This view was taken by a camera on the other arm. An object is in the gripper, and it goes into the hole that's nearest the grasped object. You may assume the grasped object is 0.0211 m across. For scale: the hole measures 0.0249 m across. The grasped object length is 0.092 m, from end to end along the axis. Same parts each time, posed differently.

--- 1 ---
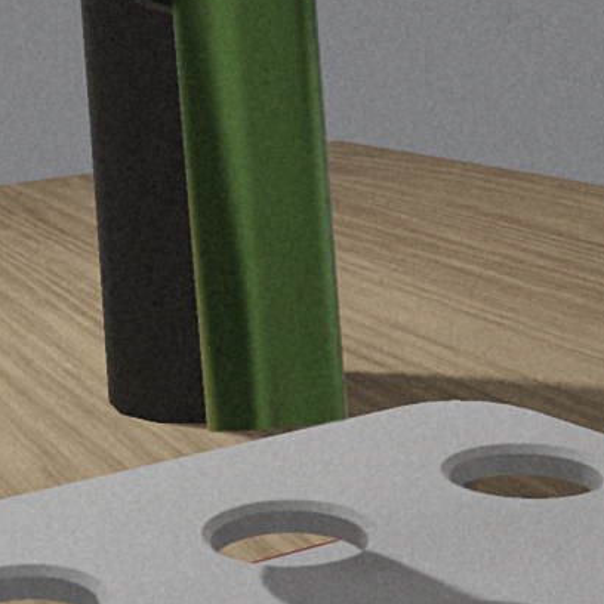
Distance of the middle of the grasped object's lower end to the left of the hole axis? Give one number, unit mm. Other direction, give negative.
1.5

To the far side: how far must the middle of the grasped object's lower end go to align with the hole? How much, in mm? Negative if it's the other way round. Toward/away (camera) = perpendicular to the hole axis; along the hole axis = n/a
3.2

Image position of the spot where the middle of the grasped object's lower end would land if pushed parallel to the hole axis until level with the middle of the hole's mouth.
(279, 538)

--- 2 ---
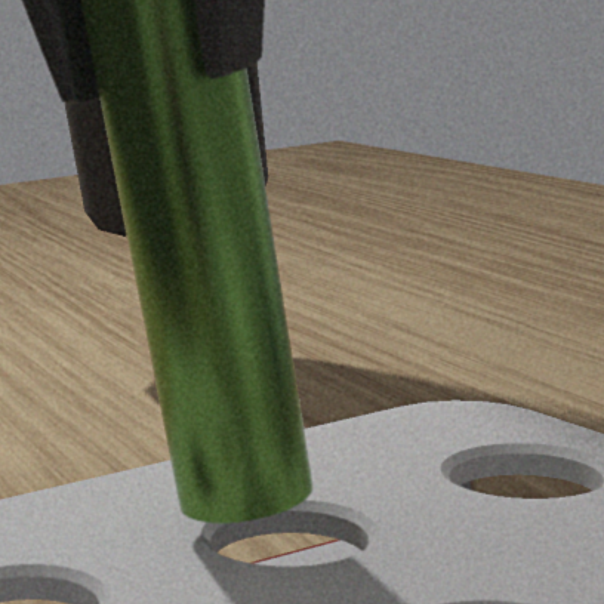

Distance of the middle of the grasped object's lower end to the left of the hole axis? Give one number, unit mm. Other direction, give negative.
6.6

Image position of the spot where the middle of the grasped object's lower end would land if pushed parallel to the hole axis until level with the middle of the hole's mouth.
(246, 534)

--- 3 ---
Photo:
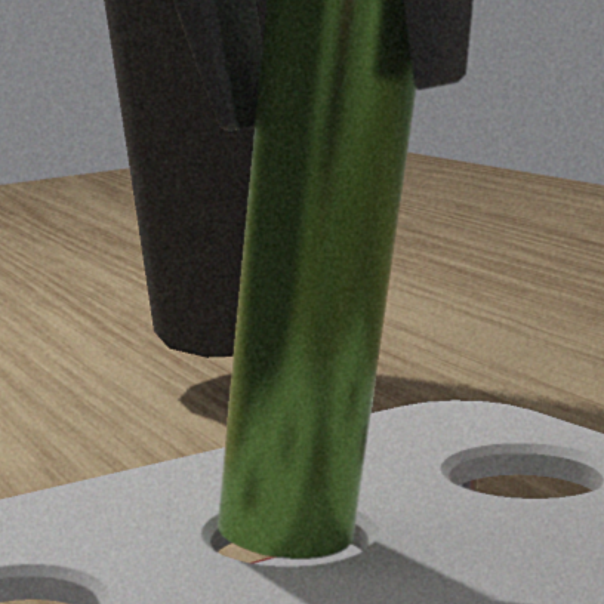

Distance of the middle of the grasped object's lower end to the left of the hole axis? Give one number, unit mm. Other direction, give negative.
0.6

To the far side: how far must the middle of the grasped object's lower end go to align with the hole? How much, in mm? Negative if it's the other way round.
2.8

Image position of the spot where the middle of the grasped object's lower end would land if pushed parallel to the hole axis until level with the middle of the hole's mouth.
(285, 537)

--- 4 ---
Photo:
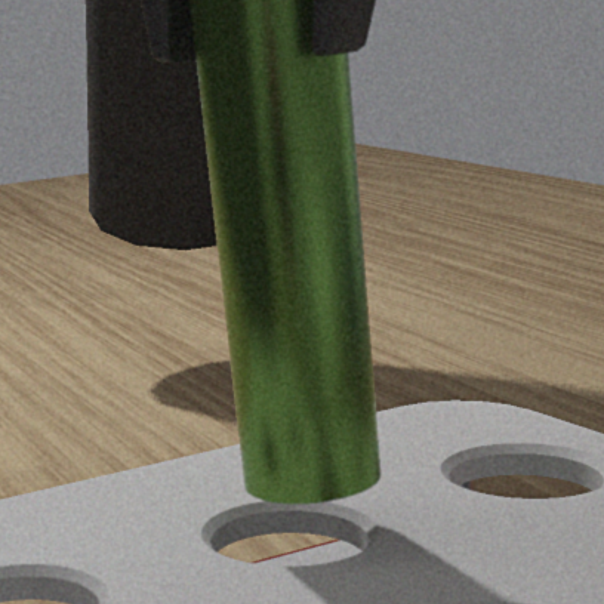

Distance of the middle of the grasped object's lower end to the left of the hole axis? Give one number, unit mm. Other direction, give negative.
-3.7

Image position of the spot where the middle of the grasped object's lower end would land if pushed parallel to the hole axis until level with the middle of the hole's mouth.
(312, 529)

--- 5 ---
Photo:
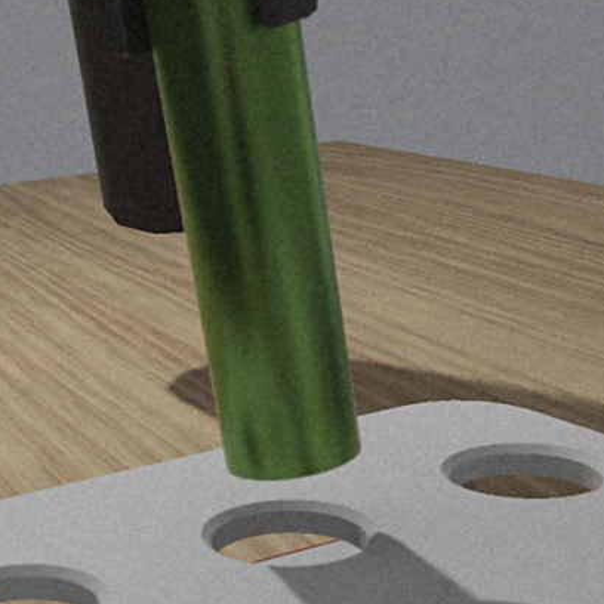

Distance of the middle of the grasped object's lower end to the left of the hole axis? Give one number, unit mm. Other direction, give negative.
-0.9

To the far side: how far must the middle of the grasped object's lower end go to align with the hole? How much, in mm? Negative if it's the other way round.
-1.8

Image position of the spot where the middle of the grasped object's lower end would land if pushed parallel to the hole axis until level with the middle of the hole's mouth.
(294, 526)

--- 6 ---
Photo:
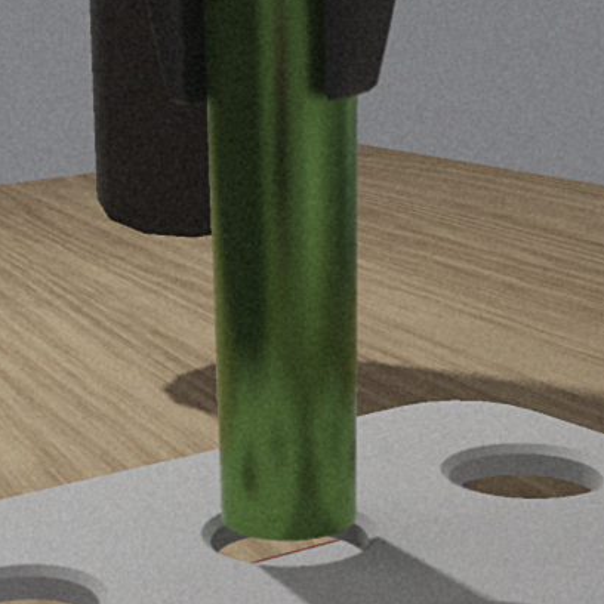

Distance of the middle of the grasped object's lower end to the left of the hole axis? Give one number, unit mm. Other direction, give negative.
0.0

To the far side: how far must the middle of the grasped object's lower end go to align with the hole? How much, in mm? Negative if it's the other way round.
0.0

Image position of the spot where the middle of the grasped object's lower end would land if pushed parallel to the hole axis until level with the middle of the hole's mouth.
(288, 530)
